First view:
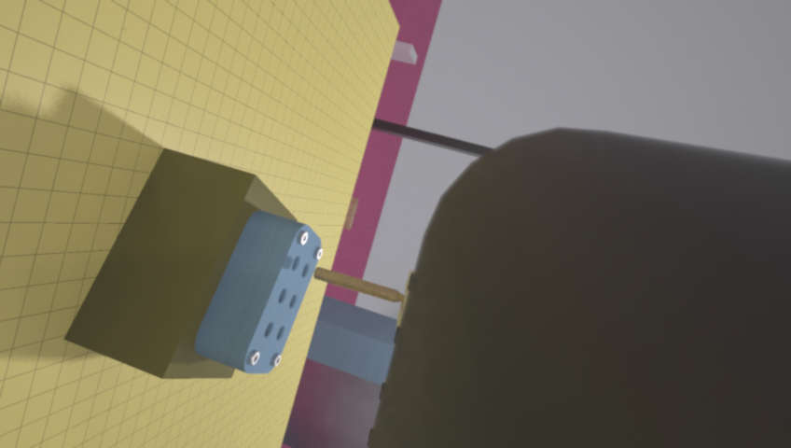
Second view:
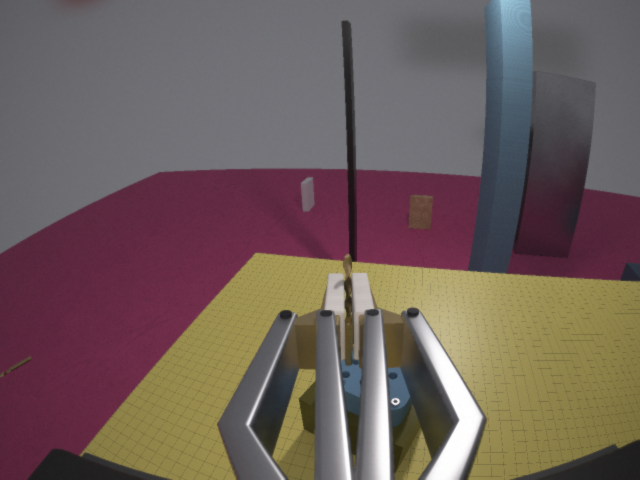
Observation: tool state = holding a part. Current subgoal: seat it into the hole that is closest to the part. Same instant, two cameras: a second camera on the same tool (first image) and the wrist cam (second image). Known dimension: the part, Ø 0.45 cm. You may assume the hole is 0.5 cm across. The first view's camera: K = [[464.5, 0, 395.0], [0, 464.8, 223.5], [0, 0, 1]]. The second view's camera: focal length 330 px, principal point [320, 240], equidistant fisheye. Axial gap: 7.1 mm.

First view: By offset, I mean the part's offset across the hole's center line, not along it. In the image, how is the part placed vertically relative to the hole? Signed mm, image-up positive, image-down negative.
-1 mm
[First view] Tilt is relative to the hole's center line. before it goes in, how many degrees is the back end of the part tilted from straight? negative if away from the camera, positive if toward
-2.4°
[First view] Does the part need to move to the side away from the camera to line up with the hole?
No
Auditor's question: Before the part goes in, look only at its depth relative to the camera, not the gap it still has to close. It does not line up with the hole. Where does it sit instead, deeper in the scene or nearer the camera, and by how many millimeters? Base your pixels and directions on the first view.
Deeper in the scene, 3 mm
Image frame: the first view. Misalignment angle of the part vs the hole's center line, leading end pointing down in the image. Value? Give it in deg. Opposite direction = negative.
1.5
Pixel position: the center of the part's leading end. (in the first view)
[315, 272]
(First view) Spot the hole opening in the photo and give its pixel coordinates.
[296, 263]
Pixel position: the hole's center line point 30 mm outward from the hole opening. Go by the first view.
[374, 289]
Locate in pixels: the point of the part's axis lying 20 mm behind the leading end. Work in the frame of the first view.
[368, 288]
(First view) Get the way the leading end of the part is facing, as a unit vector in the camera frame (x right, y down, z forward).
[-0.95, -0.26, 0.14]
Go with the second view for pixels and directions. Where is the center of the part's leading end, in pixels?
[348, 363]
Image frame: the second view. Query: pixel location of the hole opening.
[345, 374]
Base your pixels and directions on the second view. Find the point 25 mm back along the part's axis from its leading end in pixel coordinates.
[348, 329]
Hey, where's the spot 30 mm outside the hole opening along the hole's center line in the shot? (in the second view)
[345, 336]
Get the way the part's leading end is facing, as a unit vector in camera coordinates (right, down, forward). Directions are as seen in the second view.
[0.05, 0.92, 0.39]
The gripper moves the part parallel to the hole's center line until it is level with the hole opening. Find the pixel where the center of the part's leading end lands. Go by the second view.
[348, 371]
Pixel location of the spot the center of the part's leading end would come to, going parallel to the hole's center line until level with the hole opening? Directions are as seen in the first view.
[297, 266]
